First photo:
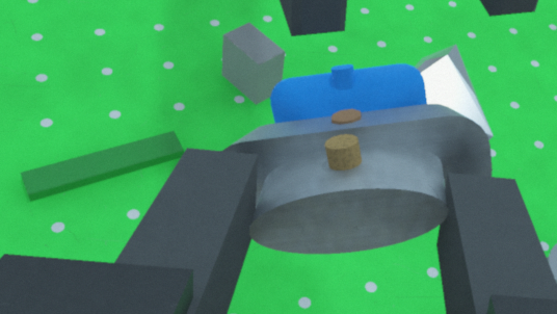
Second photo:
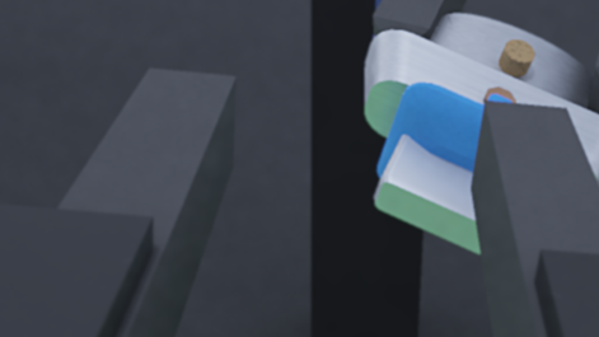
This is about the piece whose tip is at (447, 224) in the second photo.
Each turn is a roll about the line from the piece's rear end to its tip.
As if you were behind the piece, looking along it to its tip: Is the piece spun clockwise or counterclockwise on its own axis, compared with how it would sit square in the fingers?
Counterclockwise
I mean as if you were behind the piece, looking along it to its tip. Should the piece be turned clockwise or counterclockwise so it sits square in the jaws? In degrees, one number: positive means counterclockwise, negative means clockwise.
-14
